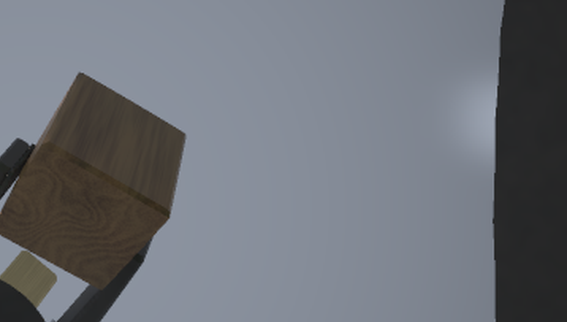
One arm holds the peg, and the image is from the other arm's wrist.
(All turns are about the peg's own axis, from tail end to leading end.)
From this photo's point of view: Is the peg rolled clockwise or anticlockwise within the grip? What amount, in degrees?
Anticlockwise, 7°
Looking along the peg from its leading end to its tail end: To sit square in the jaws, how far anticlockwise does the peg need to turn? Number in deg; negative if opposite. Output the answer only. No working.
-7
